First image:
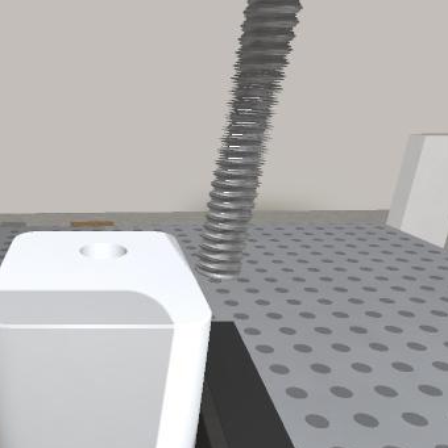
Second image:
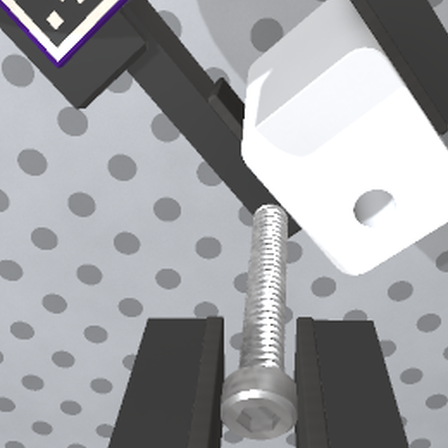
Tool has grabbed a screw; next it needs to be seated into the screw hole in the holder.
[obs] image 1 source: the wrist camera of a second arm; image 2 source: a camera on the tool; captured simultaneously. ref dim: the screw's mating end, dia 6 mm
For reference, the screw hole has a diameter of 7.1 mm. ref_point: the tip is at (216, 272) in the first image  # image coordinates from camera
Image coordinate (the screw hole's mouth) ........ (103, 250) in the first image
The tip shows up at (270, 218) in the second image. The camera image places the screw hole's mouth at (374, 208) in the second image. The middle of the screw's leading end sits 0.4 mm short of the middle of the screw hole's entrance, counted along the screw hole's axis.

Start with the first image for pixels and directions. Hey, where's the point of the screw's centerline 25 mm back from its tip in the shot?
(262, 55)
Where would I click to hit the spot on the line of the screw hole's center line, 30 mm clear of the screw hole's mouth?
(105, 12)
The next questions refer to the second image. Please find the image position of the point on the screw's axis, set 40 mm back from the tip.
(259, 402)
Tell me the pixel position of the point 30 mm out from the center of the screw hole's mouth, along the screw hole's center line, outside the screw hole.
(407, 316)
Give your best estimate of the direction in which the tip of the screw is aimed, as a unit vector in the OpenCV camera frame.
[0.07, -0.67, 0.74]
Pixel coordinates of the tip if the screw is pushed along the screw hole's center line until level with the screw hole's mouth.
(270, 216)
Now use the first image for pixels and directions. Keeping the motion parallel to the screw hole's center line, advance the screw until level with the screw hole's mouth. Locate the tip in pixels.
(216, 275)
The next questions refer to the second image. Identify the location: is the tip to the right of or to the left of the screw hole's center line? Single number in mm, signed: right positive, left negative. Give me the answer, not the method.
-17.4
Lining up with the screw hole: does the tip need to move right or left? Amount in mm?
right, 17.4 mm
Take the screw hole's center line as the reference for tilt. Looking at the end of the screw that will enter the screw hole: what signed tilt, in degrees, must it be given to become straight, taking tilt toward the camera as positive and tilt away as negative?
-5°
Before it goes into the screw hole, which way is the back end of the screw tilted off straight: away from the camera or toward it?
The back end is tilted 5° away from the camera.
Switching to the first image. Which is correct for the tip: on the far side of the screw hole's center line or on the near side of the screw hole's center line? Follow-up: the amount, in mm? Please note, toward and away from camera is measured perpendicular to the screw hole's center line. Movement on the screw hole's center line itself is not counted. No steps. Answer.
near side, 7.6 mm
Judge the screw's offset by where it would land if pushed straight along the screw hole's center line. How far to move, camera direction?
7.6 mm away from the camera.
